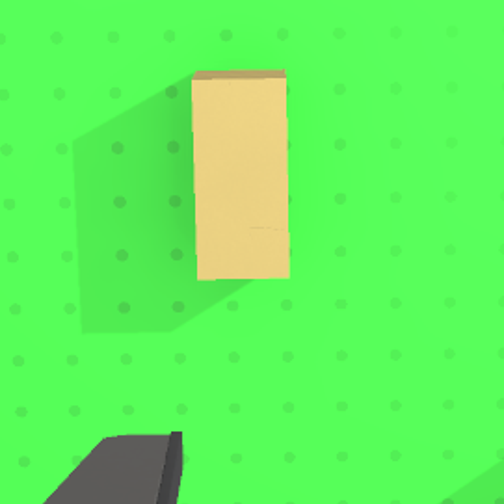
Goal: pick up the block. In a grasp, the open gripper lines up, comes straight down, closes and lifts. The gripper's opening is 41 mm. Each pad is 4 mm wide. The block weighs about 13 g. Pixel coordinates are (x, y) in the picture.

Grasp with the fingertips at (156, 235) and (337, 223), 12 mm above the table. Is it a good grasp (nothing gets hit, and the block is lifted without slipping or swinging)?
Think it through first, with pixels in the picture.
Way in: clear.
The fingers overlap it by 4 mm from their tips.
Width at the pads: 20 mm
Once gripped, the pads press on it head-on.
Weight: about 13 g
Center of mass: (242, 172), 12 mm horizontally from the middle of where it's gripped
The pads can hold that.
Answer: Yes.
